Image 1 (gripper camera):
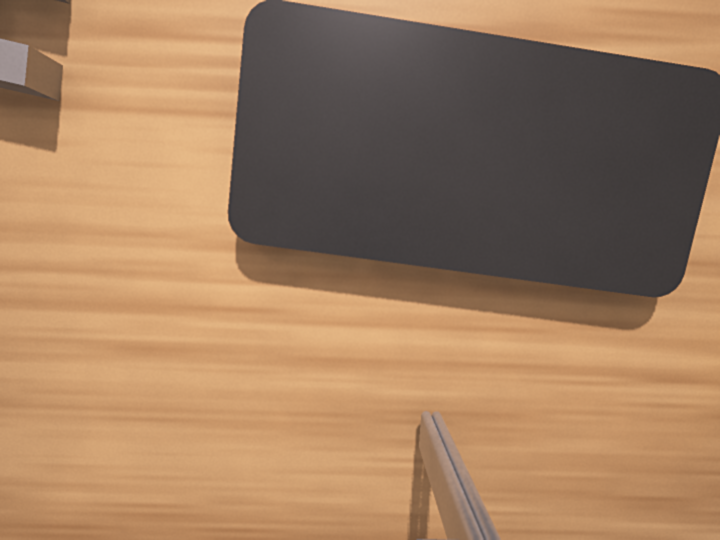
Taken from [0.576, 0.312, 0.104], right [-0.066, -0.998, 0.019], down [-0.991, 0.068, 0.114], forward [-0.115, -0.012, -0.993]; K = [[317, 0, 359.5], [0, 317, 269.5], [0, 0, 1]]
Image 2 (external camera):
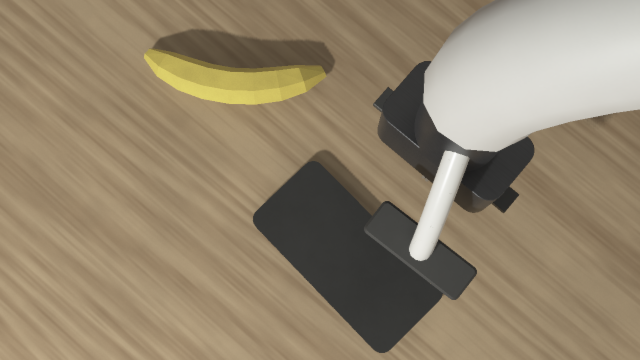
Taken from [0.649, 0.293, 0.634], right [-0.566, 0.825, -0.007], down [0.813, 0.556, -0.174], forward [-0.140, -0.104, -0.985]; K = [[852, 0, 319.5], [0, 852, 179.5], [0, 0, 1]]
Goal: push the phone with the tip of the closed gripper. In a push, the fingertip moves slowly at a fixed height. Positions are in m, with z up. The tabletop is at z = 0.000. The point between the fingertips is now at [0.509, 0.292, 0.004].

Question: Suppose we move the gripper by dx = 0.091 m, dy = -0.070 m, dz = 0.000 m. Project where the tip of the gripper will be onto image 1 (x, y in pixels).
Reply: [646, 134]

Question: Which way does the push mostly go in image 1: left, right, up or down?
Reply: up

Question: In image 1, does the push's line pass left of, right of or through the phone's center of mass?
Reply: Right of it

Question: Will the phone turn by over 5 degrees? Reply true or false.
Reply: true
